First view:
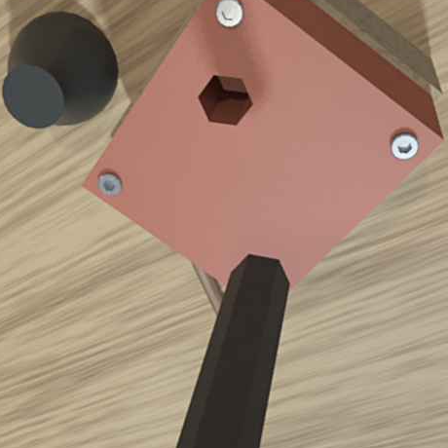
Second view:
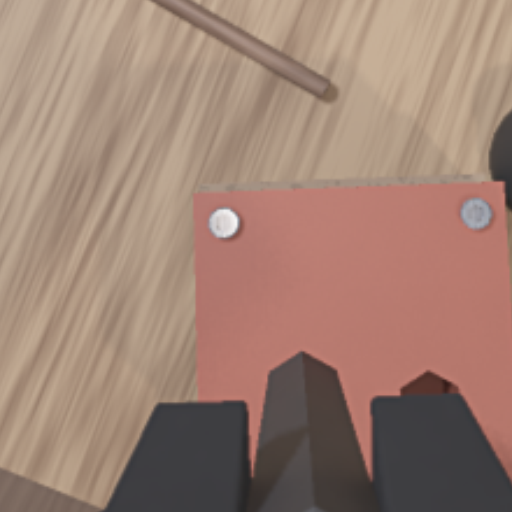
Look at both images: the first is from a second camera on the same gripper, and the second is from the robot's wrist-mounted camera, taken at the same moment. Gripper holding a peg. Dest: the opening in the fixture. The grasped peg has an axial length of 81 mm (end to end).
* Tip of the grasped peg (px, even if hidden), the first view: (260, 276)
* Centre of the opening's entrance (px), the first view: (225, 100)
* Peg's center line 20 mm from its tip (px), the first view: (243, 345)
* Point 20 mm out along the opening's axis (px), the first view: (209, 136)
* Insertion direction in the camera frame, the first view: [0.21, -0.54, 0.82]
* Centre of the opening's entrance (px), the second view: (430, 405)
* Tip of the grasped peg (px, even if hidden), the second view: (303, 390)
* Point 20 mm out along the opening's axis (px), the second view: (446, 433)
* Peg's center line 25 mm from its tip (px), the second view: (305, 425)
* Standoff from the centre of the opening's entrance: 35 mm
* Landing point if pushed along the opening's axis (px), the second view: (303, 350)
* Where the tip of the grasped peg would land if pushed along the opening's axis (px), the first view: (277, 192)
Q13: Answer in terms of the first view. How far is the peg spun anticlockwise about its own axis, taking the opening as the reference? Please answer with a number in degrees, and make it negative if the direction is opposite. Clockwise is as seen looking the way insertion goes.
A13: -0.3
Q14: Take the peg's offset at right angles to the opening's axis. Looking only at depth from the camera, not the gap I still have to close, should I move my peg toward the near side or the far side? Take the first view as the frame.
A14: Toward the near side.
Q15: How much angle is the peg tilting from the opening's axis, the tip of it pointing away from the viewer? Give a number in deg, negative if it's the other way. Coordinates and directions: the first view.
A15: -1.7
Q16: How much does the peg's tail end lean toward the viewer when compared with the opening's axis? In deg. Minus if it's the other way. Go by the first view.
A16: -1.7
